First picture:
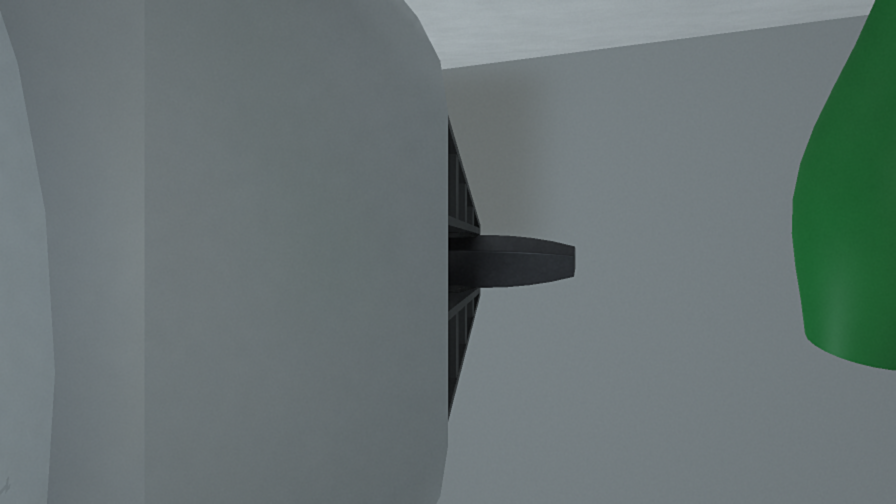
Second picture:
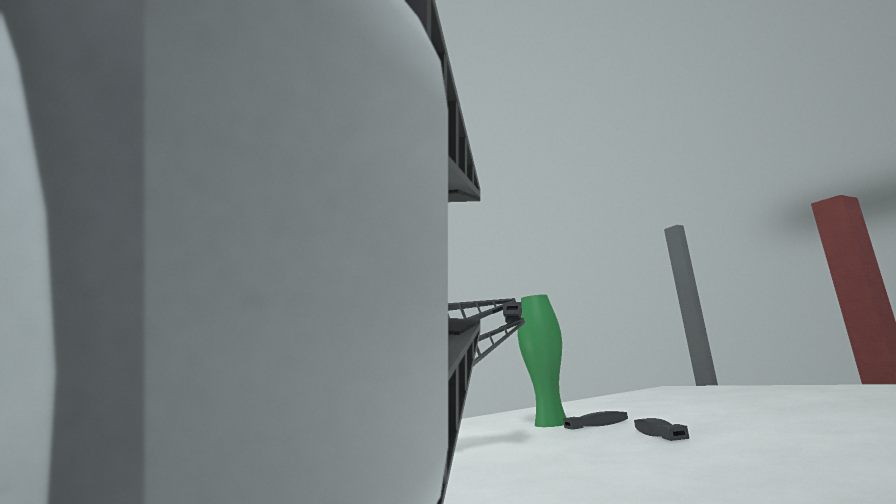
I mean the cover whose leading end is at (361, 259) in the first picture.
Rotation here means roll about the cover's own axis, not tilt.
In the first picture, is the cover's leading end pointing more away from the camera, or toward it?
Away
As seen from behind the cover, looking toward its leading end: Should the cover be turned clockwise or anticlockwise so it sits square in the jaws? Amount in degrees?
Clockwise, 19°
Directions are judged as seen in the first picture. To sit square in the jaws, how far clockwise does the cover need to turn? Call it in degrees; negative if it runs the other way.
19
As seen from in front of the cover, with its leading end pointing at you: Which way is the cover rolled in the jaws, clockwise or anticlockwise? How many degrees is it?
Clockwise, 19°
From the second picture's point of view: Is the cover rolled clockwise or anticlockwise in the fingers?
Clockwise
